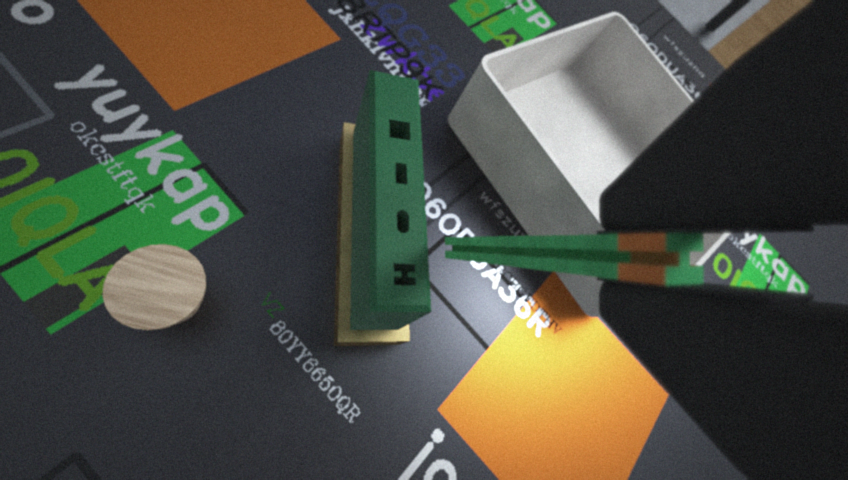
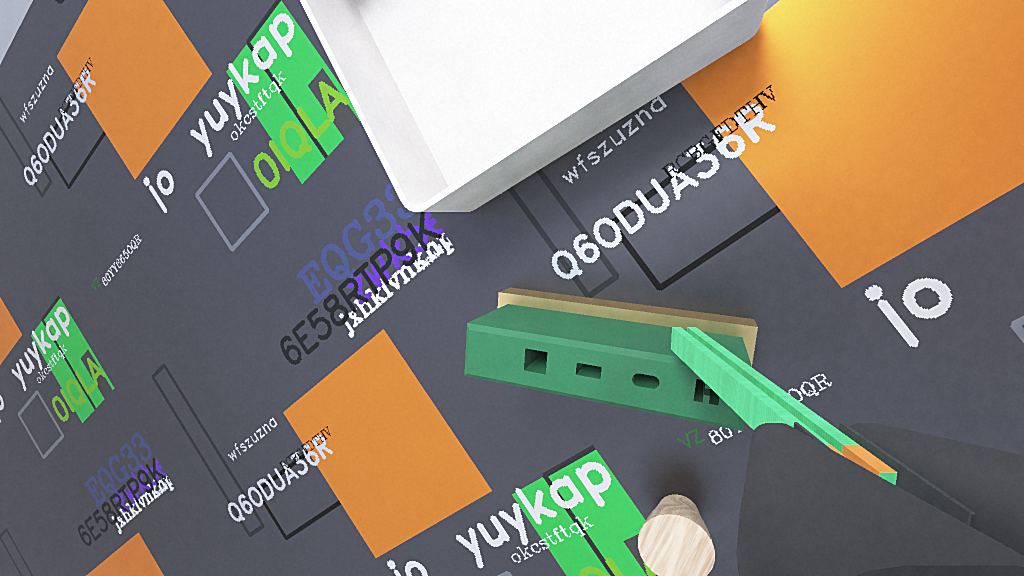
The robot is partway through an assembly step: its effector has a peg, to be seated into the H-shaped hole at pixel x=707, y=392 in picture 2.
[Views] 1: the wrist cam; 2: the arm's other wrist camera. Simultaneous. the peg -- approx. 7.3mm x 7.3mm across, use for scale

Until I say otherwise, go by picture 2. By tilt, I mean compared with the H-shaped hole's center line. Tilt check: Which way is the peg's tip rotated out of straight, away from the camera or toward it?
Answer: The tip is rotated 2° toward the camera.
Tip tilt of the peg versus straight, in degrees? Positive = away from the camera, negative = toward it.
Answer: -2°
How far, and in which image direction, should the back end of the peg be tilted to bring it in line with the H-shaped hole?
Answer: 20° to the left
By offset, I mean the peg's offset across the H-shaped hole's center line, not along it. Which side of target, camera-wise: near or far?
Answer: Near.
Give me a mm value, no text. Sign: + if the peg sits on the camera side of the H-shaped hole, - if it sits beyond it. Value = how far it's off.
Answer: 18.1
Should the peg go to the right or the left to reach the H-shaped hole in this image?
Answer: The right
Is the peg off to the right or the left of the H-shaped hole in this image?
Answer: The left
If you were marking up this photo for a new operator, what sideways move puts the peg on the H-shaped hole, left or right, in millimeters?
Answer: Right, 8.0 mm
